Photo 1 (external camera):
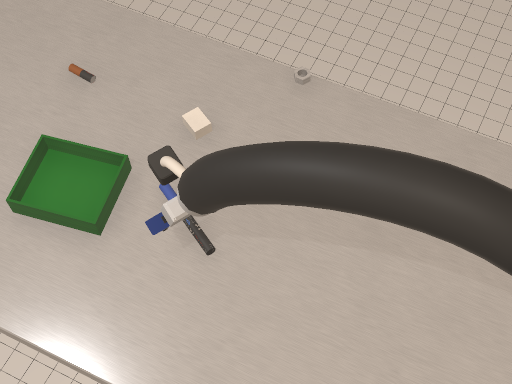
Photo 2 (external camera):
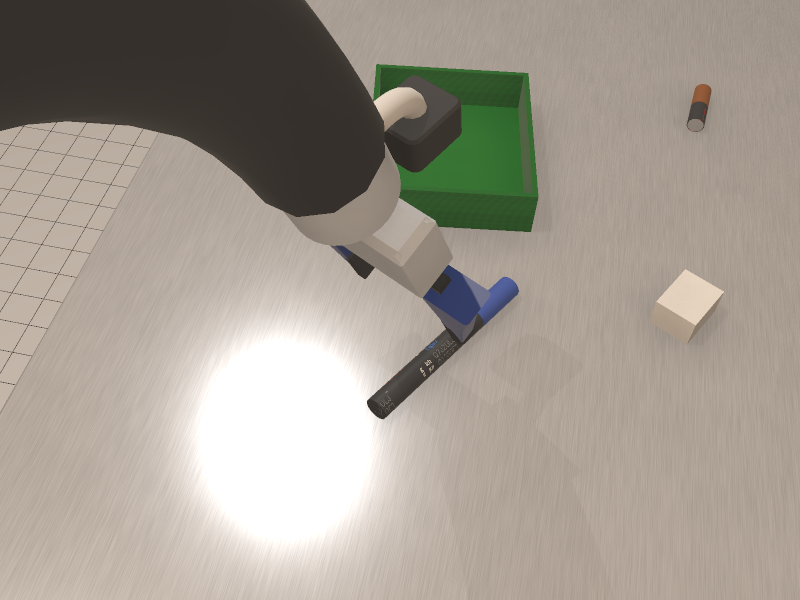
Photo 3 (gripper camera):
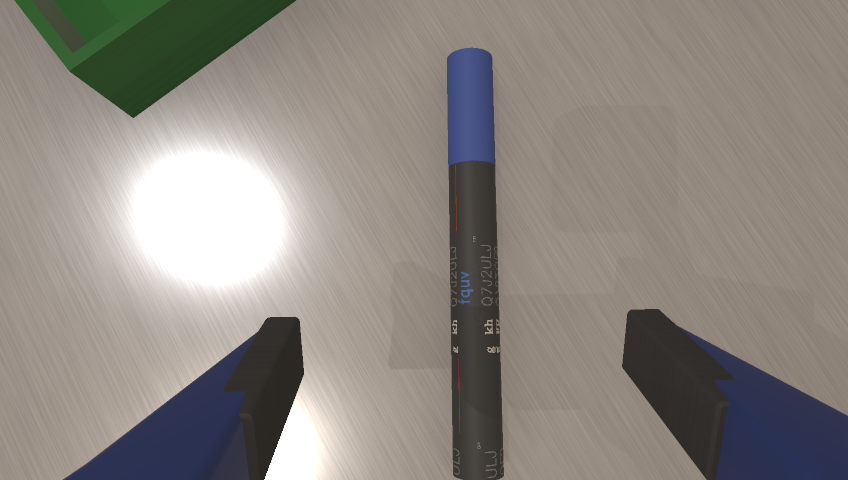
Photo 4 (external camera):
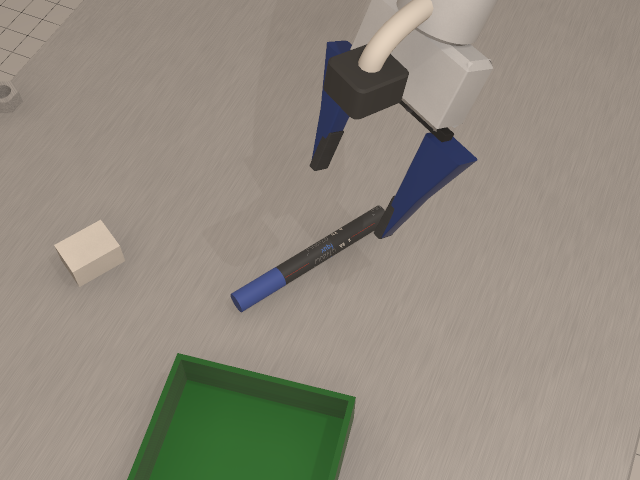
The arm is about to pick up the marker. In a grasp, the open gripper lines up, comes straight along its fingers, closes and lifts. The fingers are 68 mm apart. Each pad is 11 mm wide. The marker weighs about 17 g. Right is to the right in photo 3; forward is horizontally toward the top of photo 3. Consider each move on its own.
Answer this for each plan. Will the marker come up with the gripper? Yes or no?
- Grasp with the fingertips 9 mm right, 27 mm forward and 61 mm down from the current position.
Yes
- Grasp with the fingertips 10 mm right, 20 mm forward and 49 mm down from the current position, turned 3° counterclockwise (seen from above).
No
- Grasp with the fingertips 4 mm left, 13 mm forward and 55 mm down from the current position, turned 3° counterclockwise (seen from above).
No
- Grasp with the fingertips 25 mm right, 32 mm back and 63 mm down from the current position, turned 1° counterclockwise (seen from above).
Yes
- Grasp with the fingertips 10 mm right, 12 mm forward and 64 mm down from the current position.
Yes
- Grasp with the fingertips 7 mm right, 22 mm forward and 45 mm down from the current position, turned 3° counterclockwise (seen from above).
No
